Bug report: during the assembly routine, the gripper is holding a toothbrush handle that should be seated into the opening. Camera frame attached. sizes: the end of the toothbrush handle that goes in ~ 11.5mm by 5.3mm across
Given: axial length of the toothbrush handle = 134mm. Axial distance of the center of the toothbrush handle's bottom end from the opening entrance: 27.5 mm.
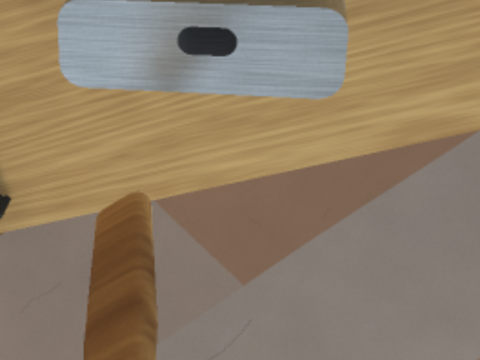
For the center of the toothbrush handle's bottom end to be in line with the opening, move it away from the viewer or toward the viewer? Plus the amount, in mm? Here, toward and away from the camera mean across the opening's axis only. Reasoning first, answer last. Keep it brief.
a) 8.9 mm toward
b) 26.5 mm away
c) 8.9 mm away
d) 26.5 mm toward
Leading end at [123, 206], opening at [207, 41]
Gap along the axis ≈ 27.5 mm
Pushed straight in, it lands at [142, 140]
Its miss has a component of 111.7 px away from the viewer
Scale that way ≈ 4.21 px/mm
Offset = 111.7 / 4.21 = 26.5 mm
Final answer: d
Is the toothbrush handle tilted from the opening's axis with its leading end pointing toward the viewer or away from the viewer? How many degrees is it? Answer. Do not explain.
13° away
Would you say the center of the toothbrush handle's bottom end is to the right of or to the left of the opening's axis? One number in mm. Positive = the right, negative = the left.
-8.3
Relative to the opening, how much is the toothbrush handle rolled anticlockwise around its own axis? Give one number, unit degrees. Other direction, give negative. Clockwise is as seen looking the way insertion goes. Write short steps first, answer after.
Across its leading end, its midline runs from [108, 214] to [138, 197]
Matched to the opening, that would run from [106, 205] to [141, 206]
So it's rolled about 31° anticlockwise
Final answer: +31
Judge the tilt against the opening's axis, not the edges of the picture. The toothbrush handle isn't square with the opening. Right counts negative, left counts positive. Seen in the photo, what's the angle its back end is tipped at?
-5°
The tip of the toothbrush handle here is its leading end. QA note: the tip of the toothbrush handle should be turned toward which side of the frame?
Right
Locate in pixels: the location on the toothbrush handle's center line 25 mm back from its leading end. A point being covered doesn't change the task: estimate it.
[122, 255]
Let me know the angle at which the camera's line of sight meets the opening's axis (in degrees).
23
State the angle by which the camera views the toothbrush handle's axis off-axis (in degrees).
20
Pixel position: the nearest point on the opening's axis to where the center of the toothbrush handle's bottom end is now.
[195, 98]
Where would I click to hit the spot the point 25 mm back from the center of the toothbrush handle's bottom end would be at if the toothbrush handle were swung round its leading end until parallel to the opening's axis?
[102, 281]
